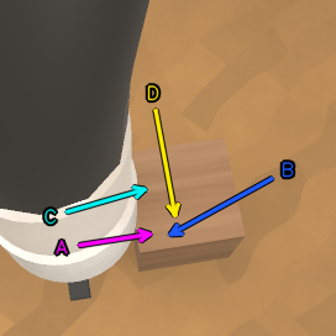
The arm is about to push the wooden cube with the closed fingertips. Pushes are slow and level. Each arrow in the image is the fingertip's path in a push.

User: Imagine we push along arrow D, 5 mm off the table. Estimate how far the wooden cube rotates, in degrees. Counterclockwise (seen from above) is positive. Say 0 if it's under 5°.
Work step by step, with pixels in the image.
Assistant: The push goes from [155, 110] to [175, 215].
In the image, it goes mostly down.
The center of mass is at [179, 208]. Projected to the push's height, it's at [176, 218].
The push's line passes through the center of mass.
Pushing down, through the center of mass, slides it with almost no turn.
Answer: 0
